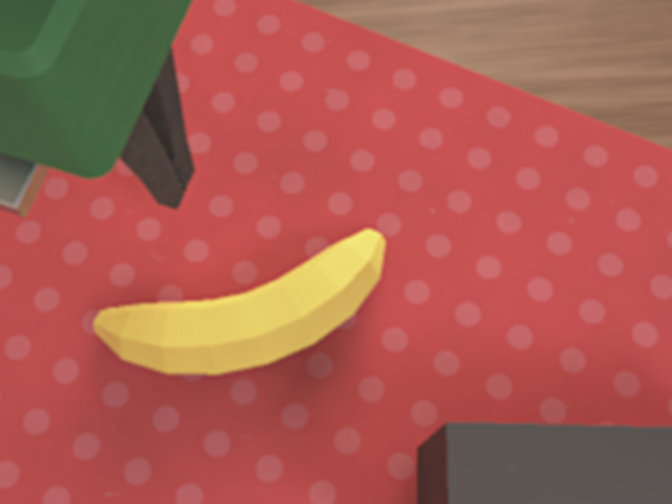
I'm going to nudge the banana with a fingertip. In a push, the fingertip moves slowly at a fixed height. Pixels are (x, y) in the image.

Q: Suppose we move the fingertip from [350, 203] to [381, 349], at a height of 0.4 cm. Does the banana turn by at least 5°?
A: Yes
